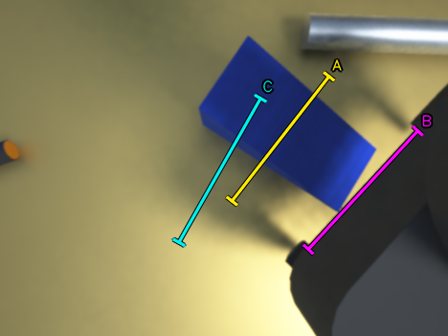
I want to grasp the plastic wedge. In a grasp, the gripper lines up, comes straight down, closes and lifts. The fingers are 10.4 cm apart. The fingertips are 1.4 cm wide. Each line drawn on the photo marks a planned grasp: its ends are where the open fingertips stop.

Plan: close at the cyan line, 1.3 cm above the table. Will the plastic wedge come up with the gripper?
No
